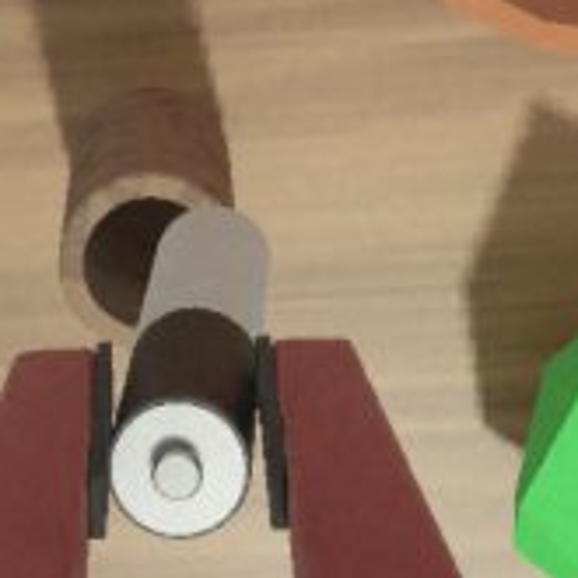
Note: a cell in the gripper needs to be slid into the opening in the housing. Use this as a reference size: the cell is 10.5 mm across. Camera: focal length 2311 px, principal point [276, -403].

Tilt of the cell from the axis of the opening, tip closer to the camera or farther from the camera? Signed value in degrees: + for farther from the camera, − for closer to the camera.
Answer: 0

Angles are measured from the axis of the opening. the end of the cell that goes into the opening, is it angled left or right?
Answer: right

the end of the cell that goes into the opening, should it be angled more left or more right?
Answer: left

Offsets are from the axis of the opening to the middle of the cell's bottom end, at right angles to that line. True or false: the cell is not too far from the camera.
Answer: True

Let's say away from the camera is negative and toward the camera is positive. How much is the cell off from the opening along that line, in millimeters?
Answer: +6.1 mm
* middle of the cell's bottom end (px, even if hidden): [214, 262]
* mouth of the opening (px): [149, 263]
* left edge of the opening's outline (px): [82, 265]
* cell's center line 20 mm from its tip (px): [200, 344]
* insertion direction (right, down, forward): [-0.05, -0.04, 1.00]
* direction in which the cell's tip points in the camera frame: [0.03, -0.05, 1.00]
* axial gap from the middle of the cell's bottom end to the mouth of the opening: 18.6 mm
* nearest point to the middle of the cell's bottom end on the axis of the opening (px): [148, 331]
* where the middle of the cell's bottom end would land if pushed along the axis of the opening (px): [210, 199]
